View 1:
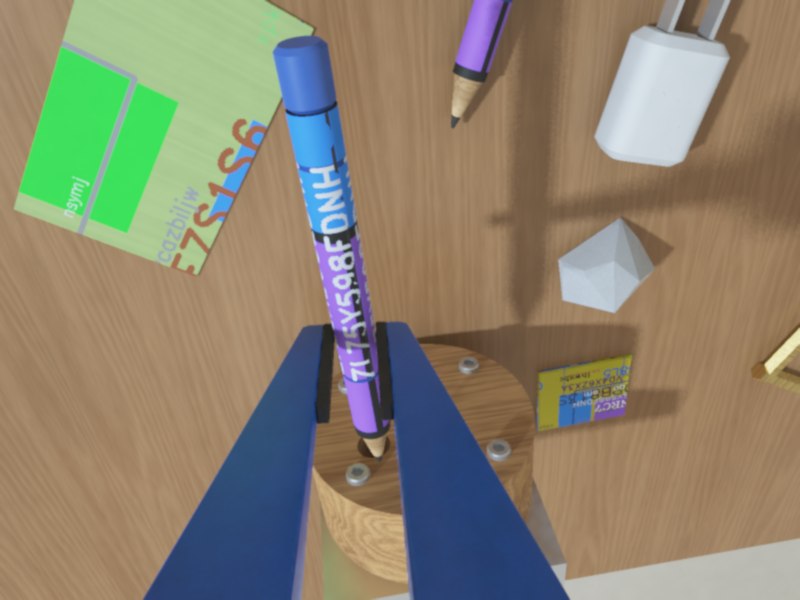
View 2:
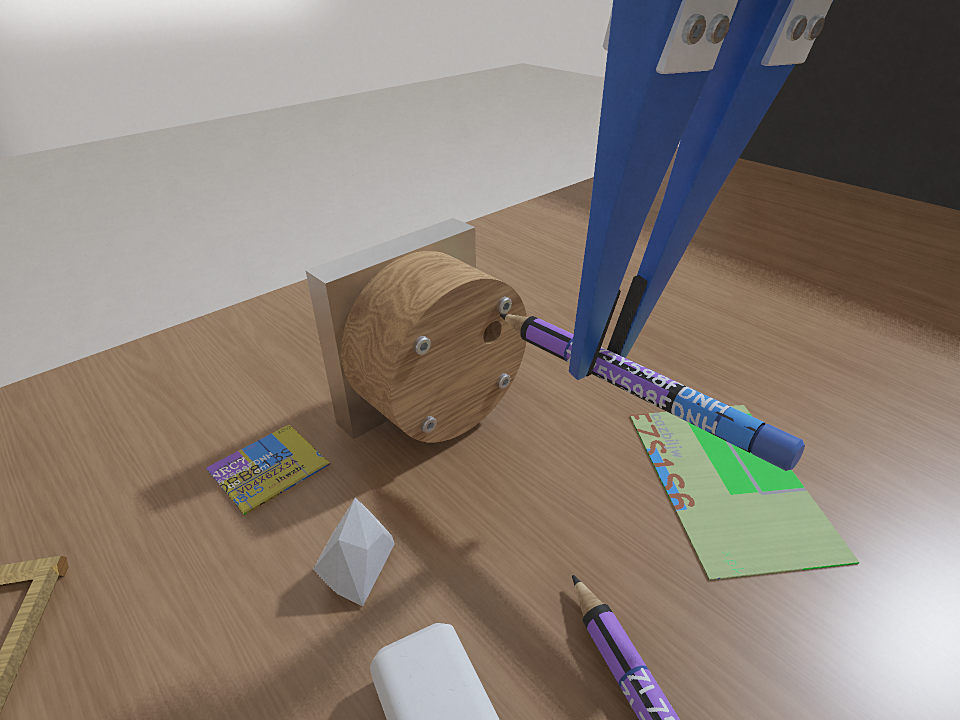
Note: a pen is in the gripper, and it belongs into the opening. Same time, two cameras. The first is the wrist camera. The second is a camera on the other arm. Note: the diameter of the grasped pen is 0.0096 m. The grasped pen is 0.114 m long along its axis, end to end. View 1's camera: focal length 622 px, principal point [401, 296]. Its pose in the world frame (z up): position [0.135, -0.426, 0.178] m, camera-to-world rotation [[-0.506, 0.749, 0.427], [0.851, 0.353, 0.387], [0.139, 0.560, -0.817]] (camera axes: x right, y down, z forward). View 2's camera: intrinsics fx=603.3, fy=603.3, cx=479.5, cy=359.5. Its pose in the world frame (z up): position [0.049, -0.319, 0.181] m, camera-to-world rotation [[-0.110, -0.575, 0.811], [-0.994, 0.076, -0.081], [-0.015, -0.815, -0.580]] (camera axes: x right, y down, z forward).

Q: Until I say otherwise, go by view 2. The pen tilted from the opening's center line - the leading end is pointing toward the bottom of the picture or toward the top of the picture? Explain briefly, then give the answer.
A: Leading end at [500, 314]
50 mm back along its center line: [605, 365]
If it were straight, that would be at [603, 370]
The difference has a component of 5.6 px toward the top of the picture
At about 3.0 px/mm, that's 5.6 / 3.0 = 1.9 mm
Its tail end leans asin(1.9 / 50) = 2° that way, so its leading end points toward the bottom of the picture
Final answer: Down
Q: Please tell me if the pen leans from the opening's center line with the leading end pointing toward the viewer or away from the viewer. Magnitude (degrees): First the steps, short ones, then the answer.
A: If it were straight, the pen would be seen about 52° from end-on
It's seen about 51° from end-on
Its tail end leans 52 - 51 = 1° toward the viewer, so its leading end points away from the viewer
Final answer: Away, 1°
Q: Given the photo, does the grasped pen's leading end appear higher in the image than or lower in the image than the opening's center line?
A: Higher
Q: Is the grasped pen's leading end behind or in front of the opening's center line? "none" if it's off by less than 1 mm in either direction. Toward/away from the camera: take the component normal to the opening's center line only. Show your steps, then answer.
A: View 2: leading end at [500, 314], opening at [492, 332]
View 1: leading end at [379, 460], opening at [373, 444]
Let g be the gap along the axis, d the offset away from view 2's camera, and s the offset downward in view 2
s ≈ -7.8 mm
In view 2 it looks -0.8 mm out along the axis: 0.79 g + 0.61 d + 0.01 s = -0.8
In view 1 it looks 0.9 mm across the axis (right is positive): -0.72 d + 0.69 s = 0.9
Solving: g = 5.8 mm, d = -8.7 mm
Final answer: In front
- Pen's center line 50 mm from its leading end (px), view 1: [353, 325]
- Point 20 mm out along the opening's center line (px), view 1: [365, 396]
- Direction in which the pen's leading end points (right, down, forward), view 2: [-0.68, -0.38, 0.62]
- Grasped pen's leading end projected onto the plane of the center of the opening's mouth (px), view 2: [490, 308]
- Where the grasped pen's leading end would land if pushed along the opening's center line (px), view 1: [381, 474]
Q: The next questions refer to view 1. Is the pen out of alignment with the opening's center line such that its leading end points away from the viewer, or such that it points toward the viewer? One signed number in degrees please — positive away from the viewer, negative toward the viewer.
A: 2
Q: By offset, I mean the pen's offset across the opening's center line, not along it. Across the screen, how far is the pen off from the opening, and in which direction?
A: 0.9 mm to the right
